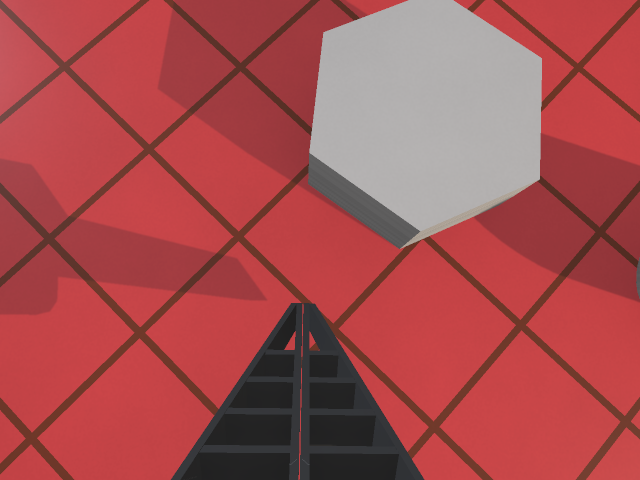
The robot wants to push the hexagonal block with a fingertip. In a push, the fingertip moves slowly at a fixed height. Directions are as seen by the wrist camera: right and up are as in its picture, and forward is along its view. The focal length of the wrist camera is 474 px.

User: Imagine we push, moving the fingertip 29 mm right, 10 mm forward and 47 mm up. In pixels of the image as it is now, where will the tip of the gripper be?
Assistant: (406, 144)

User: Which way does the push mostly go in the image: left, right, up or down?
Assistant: up

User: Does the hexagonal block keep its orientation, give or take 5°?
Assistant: Yes.
